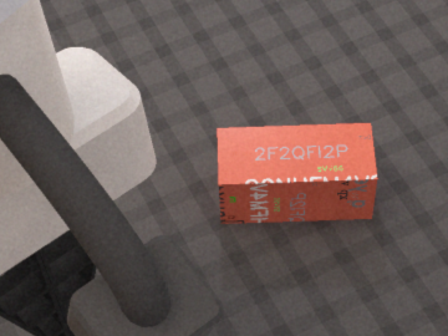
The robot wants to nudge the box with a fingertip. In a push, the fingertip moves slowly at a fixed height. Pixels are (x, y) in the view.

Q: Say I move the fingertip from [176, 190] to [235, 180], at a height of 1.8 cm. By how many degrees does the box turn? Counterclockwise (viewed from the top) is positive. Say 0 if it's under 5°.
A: 0
